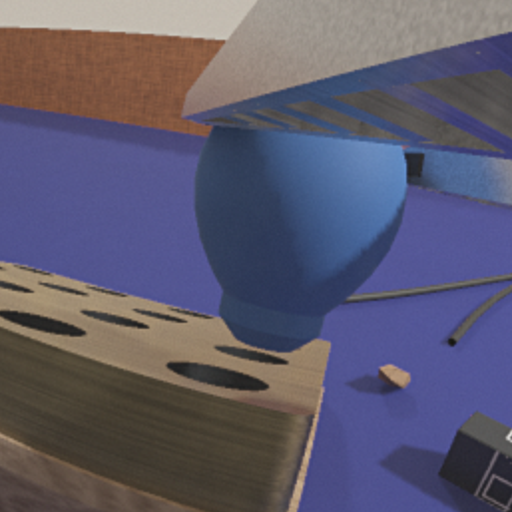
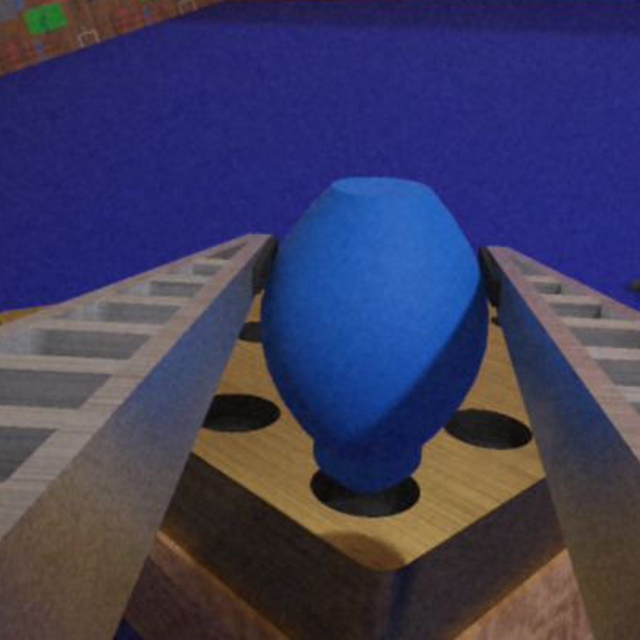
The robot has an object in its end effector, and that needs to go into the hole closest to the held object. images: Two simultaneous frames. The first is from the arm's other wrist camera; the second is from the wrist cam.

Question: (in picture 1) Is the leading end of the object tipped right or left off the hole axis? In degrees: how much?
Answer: left, 1 degree
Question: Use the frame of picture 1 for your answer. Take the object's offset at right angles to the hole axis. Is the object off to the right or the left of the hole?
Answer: It's off to the right.
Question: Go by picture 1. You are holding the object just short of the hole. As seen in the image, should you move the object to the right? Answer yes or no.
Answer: No
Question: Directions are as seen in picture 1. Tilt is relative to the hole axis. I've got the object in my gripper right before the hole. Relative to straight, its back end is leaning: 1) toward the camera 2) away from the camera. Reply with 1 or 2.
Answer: 1
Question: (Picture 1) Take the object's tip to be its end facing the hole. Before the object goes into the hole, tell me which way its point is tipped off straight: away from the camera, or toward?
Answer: Away
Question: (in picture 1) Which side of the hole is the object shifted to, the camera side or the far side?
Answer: The camera side, 13 mm.
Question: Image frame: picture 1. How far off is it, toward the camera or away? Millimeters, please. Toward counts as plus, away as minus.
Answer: +13 mm
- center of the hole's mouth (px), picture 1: (217, 375)
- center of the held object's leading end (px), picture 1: (264, 343)
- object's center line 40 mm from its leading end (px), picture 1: (308, 153)
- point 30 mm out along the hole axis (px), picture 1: (245, 250)
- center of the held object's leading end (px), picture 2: (366, 472)
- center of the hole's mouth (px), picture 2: (365, 486)
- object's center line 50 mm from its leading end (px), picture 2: (379, 228)
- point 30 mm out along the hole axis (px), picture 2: (377, 354)
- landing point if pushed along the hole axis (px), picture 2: (361, 526)
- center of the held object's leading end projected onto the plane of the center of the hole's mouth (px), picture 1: (251, 395)
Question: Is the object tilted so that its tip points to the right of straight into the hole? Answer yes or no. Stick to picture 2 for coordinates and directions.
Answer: yes
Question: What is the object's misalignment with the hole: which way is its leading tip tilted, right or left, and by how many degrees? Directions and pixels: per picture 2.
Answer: Right, 2 degrees
